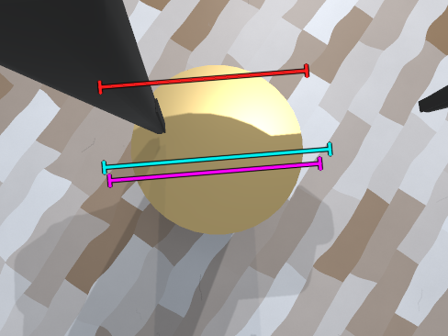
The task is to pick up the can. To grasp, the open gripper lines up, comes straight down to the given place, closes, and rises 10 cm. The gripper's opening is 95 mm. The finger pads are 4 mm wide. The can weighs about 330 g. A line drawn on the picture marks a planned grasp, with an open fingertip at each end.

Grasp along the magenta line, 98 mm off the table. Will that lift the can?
Yes
